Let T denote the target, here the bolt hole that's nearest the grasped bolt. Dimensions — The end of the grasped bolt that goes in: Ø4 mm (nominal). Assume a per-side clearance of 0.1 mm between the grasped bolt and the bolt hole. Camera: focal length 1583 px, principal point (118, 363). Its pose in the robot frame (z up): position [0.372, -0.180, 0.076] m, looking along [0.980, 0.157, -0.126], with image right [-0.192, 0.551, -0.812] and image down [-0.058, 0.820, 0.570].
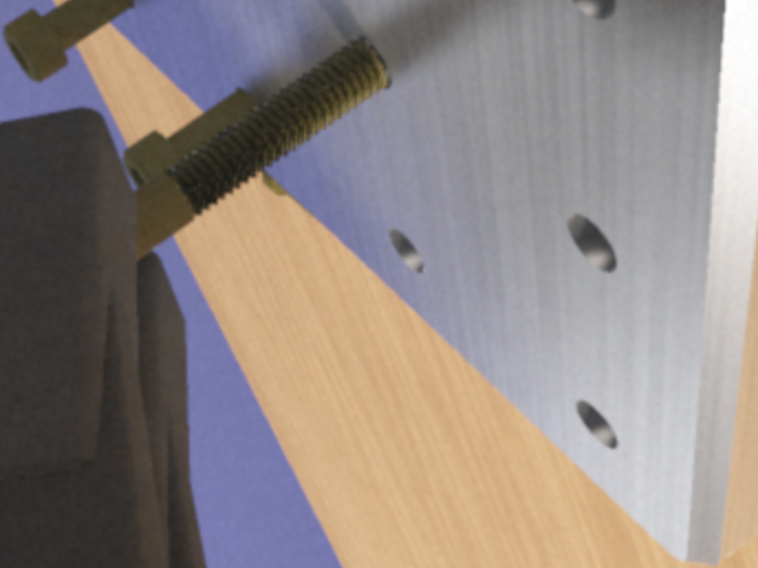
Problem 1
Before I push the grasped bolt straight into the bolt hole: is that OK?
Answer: Yes. It's lined up and straight, so guide it straight in.
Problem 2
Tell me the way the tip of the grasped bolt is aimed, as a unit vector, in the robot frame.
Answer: [0.00, 0.00, -1.00]
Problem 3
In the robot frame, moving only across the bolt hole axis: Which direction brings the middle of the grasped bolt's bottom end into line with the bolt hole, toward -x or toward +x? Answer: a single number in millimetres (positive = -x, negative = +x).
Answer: -0.1
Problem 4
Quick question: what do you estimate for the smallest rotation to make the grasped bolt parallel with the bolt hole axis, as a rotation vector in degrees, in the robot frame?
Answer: [0, 0, 0]
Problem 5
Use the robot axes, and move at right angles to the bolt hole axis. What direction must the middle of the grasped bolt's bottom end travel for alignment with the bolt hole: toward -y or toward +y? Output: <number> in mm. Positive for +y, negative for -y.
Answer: 0.0
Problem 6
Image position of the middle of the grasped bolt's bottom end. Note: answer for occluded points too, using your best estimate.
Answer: (369, 63)
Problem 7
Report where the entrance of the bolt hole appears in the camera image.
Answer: (371, 62)
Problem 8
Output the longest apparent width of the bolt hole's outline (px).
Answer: 63
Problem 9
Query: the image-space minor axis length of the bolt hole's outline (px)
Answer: 23
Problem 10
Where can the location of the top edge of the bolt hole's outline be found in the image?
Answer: (354, 35)
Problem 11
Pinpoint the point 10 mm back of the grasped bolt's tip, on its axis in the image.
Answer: (250, 145)
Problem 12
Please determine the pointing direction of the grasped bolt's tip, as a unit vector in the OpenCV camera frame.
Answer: [0.81, -0.57, 0.13]
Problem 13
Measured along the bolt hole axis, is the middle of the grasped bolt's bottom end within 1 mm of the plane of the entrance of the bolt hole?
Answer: Yes
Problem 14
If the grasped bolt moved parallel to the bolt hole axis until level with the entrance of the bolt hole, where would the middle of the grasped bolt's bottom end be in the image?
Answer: (371, 61)
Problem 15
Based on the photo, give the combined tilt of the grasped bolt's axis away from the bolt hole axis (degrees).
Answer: 0
